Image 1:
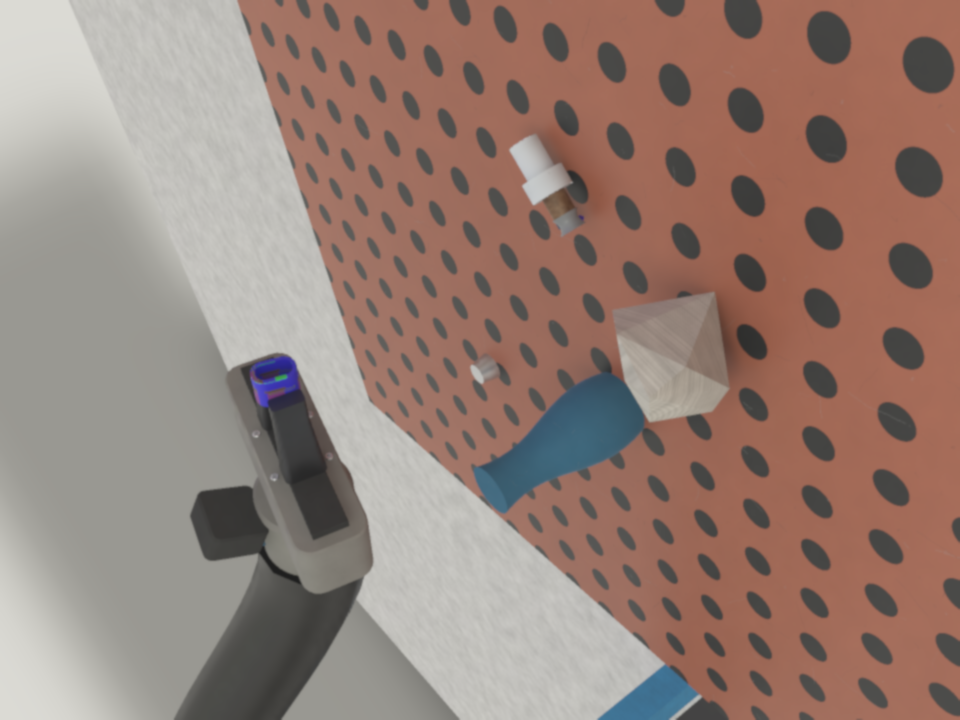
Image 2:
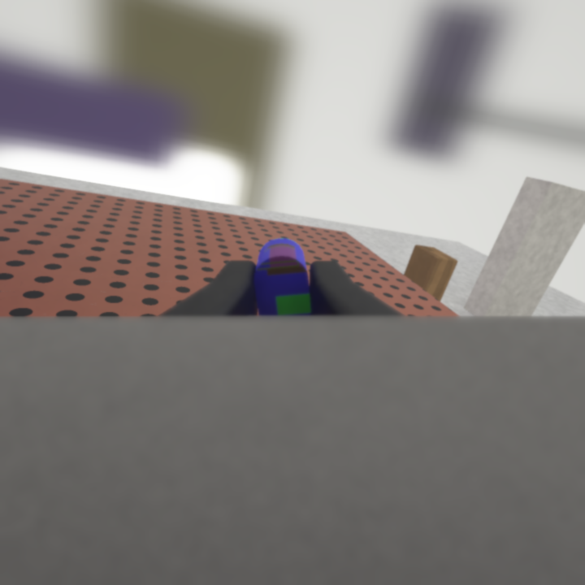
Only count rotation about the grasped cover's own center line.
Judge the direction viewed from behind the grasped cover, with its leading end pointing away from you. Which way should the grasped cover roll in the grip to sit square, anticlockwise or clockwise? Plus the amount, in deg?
clockwise, 5°
